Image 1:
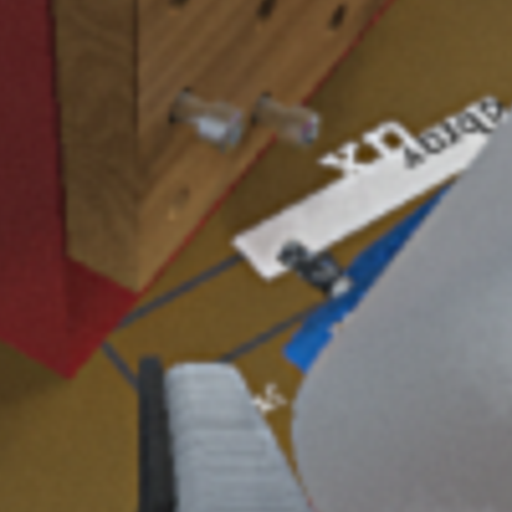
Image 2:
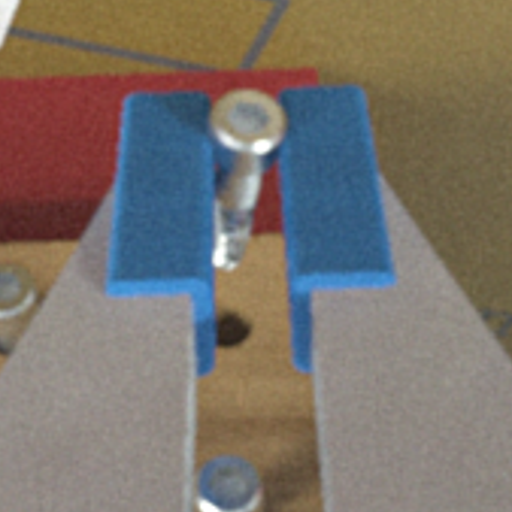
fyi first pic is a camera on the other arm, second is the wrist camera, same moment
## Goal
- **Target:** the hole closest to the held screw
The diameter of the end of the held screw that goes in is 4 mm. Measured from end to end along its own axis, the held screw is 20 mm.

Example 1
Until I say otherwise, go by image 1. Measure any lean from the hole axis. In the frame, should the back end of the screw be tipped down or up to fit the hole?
up

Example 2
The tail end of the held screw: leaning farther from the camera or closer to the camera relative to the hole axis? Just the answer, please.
closer

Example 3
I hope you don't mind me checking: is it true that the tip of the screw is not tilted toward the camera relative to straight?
Yes

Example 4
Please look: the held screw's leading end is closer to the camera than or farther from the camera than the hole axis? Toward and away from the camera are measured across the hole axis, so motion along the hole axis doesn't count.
closer
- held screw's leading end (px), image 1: (285, 249)
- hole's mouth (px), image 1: (179, 202)
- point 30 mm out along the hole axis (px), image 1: (360, 299)
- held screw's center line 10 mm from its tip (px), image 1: (341, 289)
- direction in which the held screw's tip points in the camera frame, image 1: [-0.72, -0.56, 0.41]
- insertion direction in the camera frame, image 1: [-0.81, -0.47, 0.36]
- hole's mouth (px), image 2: (225, 324)
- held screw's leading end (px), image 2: (223, 251)
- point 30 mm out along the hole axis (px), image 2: (215, 151)
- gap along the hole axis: 17.8 mm
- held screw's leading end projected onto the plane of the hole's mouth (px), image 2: (228, 347)
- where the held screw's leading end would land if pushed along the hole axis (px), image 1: (178, 192)
